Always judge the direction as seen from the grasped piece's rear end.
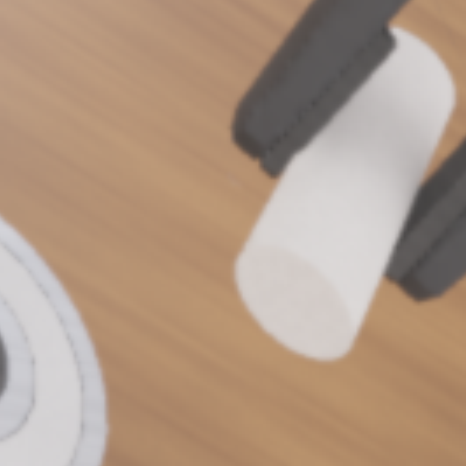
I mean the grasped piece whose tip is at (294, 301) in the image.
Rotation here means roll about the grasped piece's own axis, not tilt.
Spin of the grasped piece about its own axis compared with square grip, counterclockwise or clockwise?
counterclockwise
